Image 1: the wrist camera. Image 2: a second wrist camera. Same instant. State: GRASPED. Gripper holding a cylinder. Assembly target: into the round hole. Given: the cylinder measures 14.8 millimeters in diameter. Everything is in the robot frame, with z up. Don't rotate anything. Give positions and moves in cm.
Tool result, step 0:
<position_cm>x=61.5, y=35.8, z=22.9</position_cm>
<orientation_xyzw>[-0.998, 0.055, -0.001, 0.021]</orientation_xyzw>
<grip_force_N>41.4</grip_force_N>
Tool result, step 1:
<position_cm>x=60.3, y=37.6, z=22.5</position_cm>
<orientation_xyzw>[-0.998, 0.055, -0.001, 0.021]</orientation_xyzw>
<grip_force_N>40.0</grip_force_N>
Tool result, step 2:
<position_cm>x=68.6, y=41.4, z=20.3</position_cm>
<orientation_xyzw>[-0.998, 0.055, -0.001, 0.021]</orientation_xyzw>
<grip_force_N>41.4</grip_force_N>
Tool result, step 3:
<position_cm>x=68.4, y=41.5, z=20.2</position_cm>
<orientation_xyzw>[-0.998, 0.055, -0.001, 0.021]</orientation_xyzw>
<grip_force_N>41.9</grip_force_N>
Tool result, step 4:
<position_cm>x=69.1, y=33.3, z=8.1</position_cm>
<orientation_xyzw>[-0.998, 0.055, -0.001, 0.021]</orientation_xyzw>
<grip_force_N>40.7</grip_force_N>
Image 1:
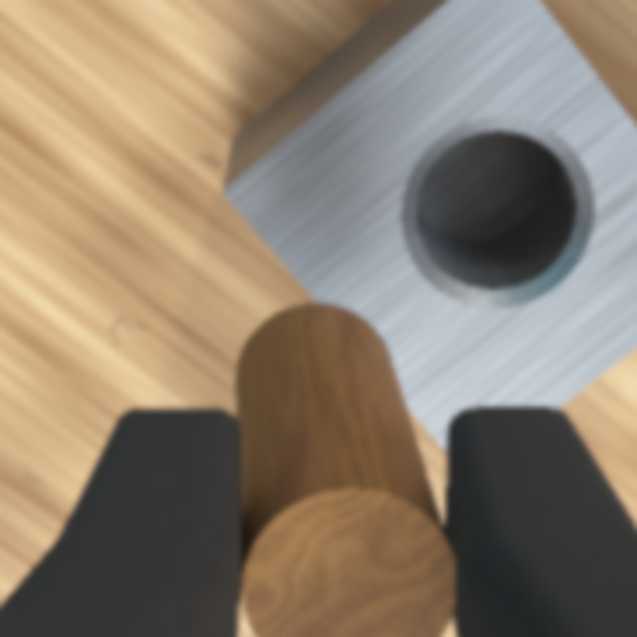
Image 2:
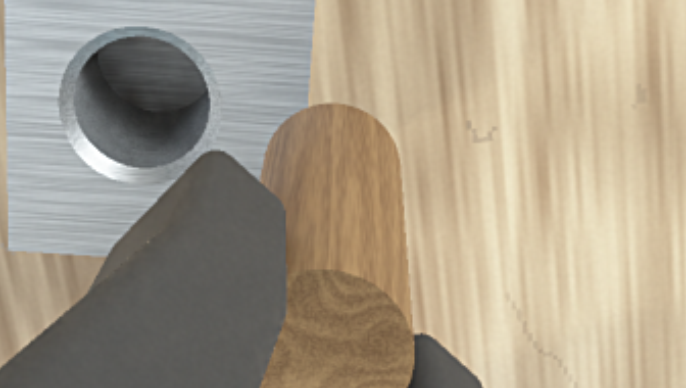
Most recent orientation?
[-0.998, 0.055, -0.001, 0.021]
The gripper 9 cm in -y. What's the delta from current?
x=0.0, y=-9.0, z=0.0
